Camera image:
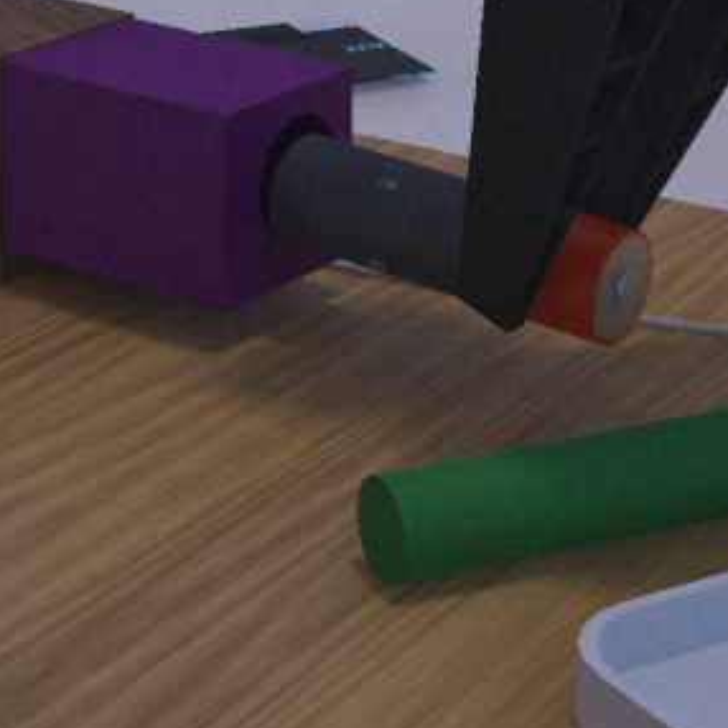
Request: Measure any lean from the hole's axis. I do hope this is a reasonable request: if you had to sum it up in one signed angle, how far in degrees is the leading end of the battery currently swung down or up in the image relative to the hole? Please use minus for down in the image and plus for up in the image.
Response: +2°

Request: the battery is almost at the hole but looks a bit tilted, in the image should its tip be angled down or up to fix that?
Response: its tip should be angled down.

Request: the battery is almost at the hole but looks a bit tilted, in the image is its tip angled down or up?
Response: its tip is angled up.

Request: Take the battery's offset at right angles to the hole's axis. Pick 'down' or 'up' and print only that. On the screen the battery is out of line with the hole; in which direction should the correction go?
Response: up

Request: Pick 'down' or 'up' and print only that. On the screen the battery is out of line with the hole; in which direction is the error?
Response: down

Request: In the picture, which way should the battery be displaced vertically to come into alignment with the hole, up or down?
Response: Up
